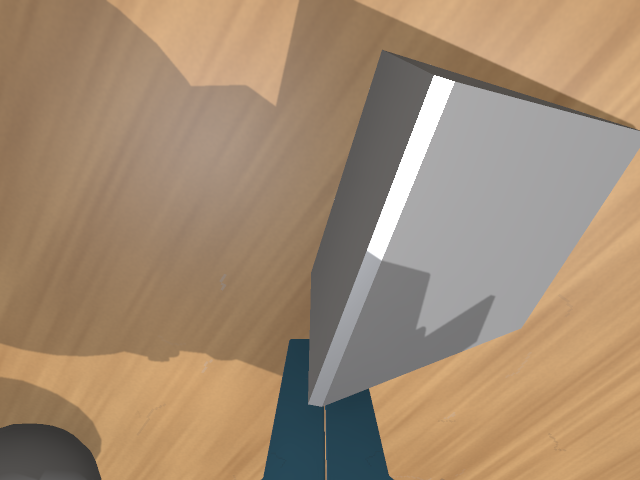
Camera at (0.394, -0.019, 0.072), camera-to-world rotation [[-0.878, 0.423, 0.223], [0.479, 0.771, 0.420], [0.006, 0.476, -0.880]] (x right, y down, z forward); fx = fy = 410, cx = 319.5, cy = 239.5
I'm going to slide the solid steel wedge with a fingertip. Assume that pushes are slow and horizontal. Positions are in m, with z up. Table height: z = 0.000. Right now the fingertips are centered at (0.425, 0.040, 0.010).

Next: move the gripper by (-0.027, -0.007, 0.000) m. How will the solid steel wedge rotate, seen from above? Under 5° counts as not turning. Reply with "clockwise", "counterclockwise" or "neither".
counterclockwise

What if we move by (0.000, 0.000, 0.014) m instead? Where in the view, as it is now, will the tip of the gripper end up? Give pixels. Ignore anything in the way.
(325, 442)
